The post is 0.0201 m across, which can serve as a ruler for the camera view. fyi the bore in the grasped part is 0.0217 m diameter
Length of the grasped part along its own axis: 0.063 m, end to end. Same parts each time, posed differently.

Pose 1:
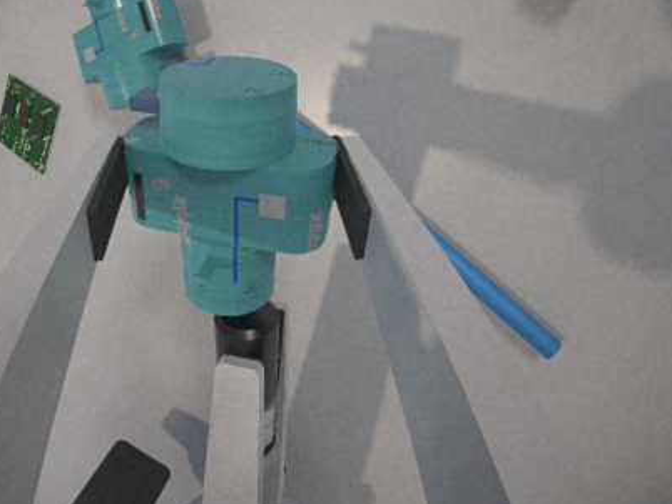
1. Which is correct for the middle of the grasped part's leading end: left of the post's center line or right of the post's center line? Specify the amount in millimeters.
Left, 4.9 mm
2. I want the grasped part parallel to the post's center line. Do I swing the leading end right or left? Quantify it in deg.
Right, 1°

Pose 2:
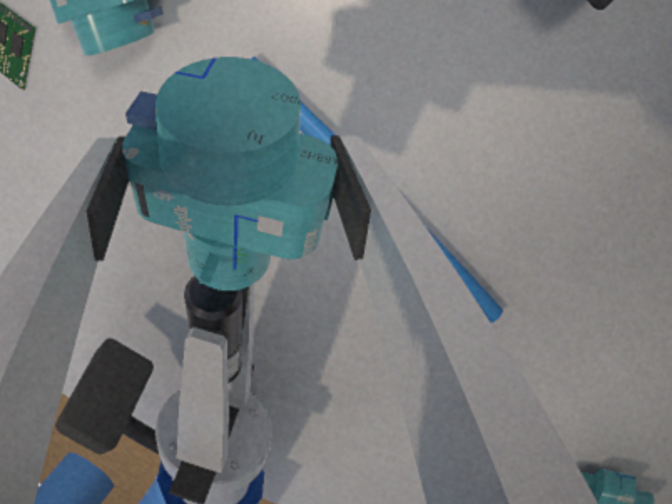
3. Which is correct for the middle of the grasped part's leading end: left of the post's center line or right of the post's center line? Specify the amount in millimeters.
Right, 5.5 mm
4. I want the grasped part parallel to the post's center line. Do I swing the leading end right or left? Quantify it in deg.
0°

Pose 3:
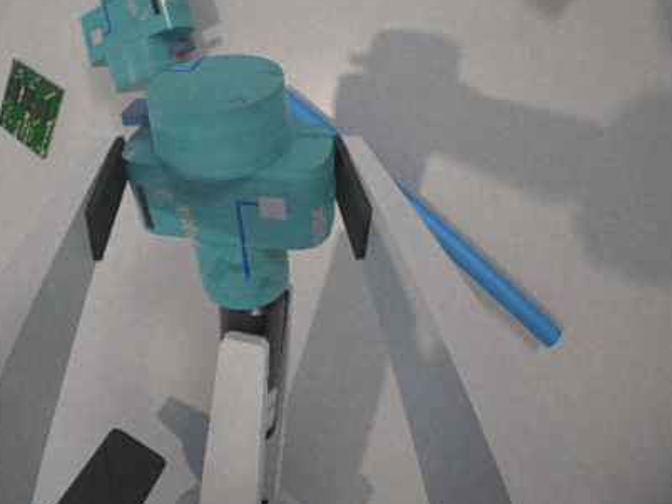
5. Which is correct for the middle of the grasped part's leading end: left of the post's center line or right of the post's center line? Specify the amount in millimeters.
Left, 2.0 mm
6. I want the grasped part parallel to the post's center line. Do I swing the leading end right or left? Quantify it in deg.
Left, 7°

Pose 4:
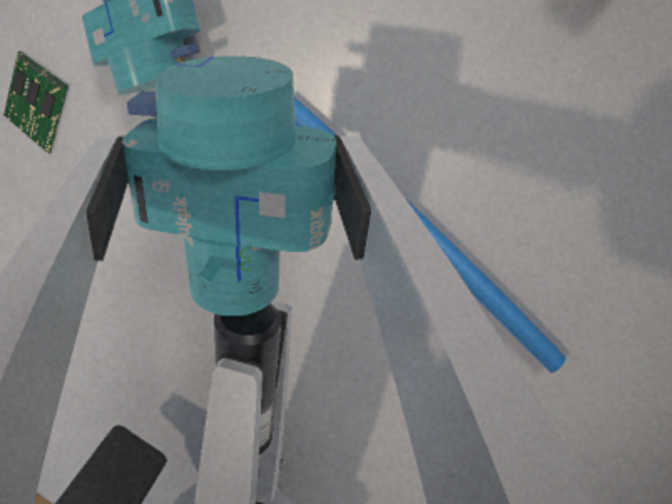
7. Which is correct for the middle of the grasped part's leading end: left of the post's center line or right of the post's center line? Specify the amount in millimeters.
Left, 4.0 mm
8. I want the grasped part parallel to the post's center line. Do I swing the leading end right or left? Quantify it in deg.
Left, 2°

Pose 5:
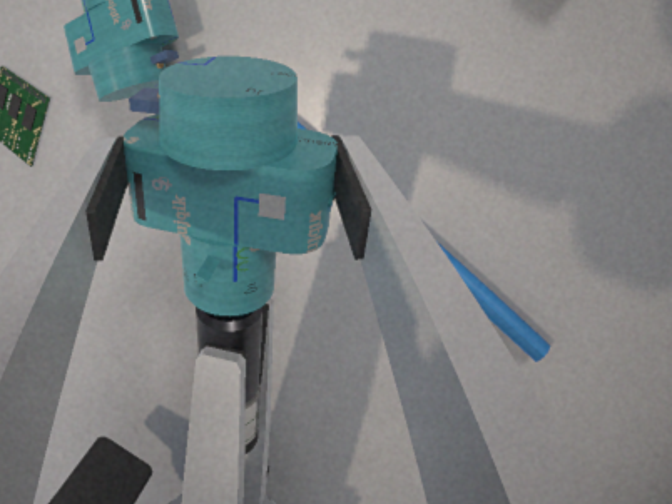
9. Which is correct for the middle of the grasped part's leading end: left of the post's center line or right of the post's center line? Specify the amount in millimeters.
0.0 mm
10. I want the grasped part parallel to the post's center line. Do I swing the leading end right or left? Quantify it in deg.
0°

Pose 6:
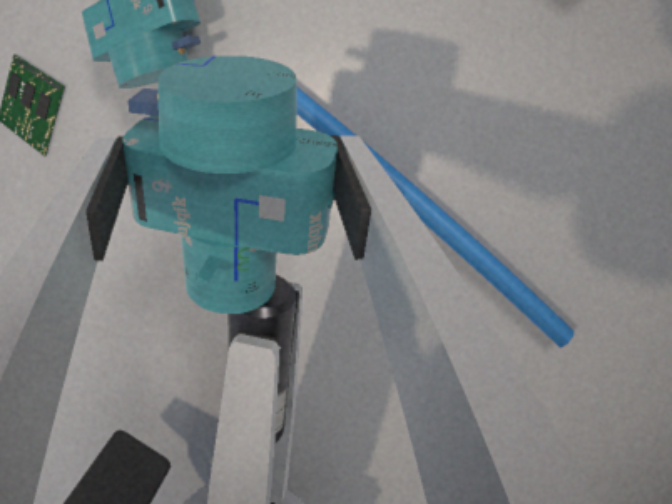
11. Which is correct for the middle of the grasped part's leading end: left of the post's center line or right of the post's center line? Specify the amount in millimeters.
Left, 9.2 mm
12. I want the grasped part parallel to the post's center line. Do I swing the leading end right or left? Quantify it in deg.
0°
